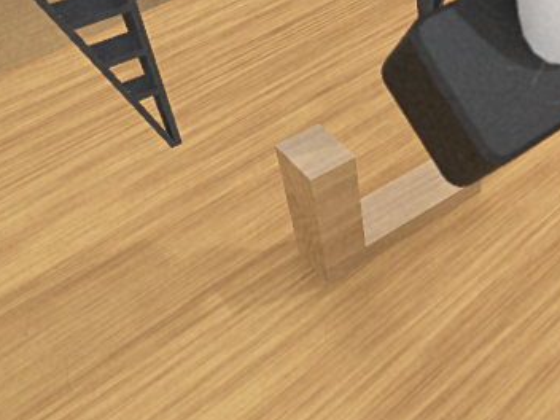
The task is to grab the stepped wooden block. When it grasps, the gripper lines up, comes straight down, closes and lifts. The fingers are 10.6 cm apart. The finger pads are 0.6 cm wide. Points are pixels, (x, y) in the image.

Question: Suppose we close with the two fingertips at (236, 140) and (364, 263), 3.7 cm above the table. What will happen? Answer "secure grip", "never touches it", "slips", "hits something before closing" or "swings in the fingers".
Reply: secure grip
